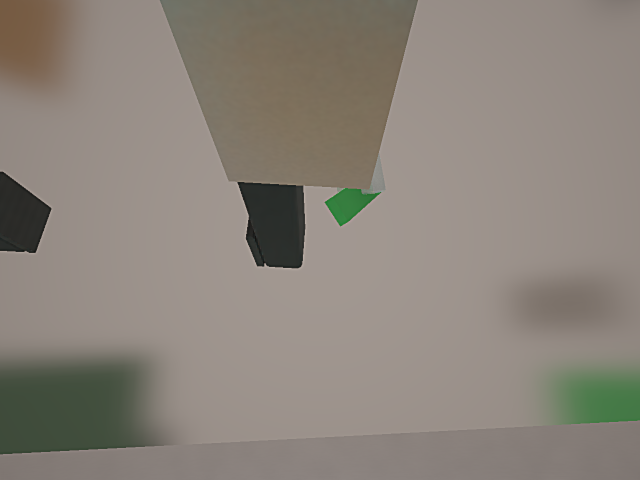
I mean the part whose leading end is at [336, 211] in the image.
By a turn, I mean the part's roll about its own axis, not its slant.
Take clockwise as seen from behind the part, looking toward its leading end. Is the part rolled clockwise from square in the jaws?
Yes
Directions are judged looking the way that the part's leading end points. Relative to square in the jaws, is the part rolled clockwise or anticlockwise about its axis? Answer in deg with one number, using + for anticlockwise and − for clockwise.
-17
